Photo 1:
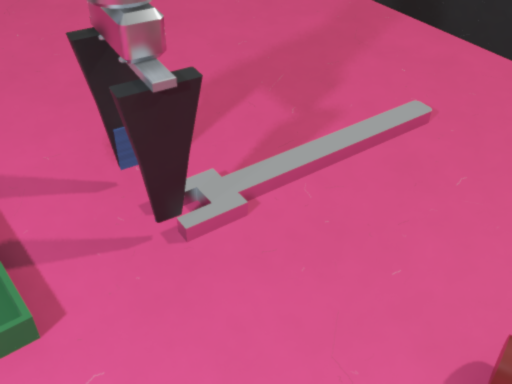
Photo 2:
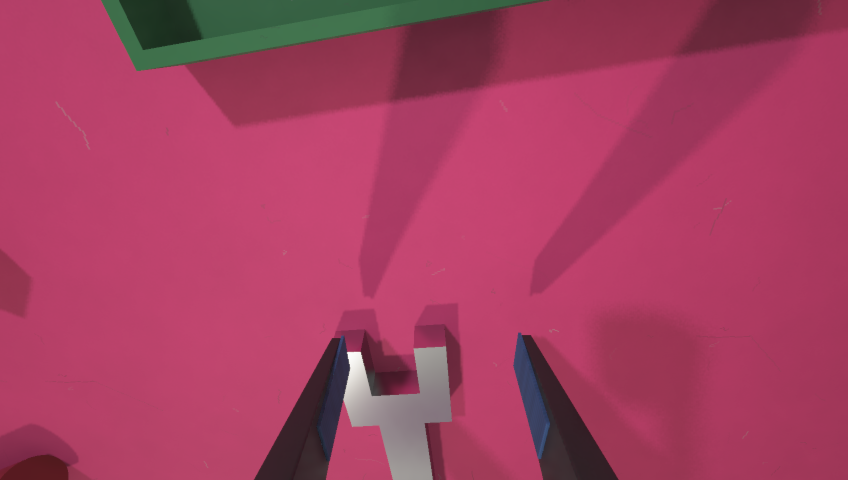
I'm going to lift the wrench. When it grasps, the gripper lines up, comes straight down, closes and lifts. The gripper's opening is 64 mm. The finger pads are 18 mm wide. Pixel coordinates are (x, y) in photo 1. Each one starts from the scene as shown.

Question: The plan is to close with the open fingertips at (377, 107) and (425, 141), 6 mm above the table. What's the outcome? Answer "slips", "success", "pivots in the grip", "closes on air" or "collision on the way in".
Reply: pivots in the grip

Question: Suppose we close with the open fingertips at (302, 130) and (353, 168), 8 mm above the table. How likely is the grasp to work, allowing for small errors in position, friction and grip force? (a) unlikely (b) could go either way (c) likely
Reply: c

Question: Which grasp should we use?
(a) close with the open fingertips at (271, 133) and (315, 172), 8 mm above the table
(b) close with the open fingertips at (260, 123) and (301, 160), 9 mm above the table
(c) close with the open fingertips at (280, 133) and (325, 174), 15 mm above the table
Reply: (a)

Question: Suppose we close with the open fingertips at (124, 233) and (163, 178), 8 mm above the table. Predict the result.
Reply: A finger catches its edge, and pushes it aside.

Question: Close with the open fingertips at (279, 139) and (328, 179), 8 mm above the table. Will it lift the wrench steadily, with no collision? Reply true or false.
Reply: true

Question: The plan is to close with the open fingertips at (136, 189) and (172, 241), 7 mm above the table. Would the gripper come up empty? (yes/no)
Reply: yes
